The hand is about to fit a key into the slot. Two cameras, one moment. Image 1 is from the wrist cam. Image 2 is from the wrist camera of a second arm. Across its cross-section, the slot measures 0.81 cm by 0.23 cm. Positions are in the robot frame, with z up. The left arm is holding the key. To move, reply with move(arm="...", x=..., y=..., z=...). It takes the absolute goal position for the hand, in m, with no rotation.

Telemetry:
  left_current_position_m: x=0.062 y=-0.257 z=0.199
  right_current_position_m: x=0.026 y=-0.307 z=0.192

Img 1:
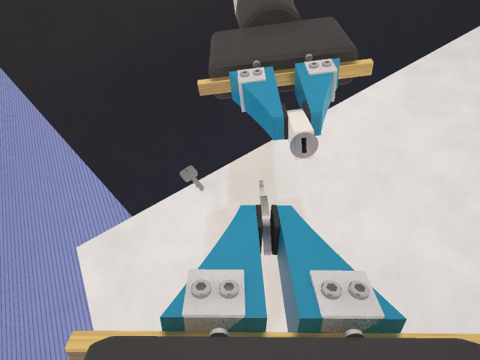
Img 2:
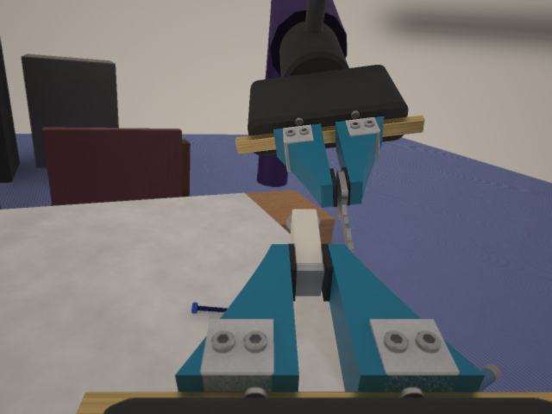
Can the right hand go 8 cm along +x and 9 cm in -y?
move(arm="right", x=0.106, y=-0.397, z=0.192)
